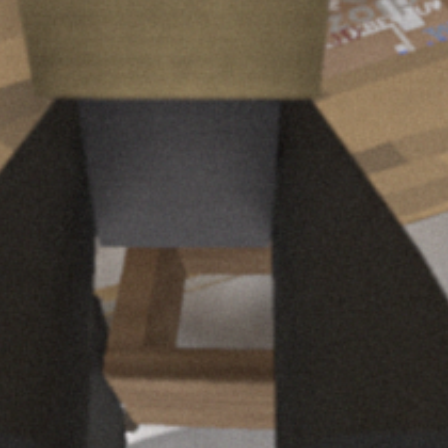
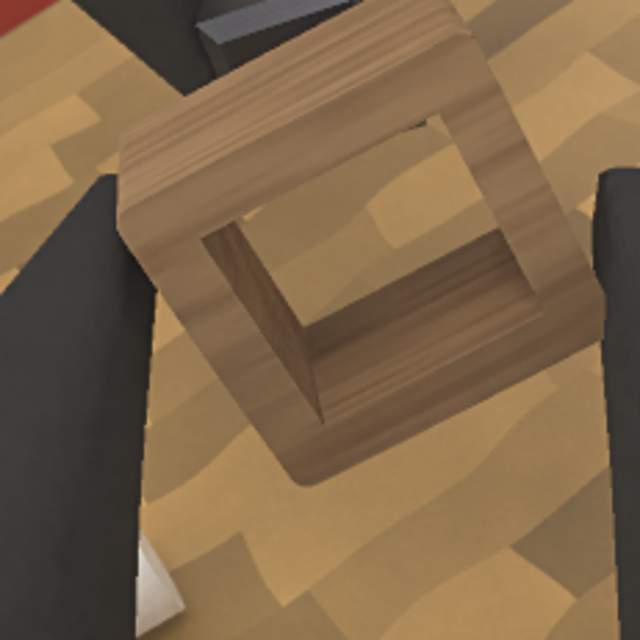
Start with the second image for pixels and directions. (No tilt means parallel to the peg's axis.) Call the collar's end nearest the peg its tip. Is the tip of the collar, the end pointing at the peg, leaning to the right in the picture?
No

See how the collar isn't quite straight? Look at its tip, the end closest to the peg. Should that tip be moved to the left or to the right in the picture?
Right

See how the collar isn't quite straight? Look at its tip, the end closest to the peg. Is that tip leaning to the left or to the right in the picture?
Left

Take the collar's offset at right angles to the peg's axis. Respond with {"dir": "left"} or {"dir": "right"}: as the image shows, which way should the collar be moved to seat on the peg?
{"dir": "left"}

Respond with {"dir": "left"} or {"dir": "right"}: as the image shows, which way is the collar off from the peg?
{"dir": "right"}

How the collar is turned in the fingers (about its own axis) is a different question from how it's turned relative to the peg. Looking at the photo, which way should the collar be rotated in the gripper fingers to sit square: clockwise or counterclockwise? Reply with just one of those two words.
clockwise

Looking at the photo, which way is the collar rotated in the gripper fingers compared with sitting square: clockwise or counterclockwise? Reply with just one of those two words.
counterclockwise

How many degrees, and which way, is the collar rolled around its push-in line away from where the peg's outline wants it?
7° counterclockwise.

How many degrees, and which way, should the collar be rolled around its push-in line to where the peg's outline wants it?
7° clockwise.

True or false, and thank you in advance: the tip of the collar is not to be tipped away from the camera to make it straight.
True

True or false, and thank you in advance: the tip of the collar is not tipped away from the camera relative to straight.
False

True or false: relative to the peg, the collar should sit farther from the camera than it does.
True

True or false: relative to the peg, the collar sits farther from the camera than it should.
False

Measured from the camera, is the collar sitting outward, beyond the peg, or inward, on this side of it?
Inward
